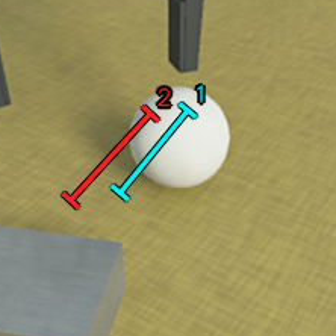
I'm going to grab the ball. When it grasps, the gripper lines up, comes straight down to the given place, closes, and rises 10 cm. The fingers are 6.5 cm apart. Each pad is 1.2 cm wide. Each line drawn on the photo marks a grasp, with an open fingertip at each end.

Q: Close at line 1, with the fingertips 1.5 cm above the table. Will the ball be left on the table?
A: No.
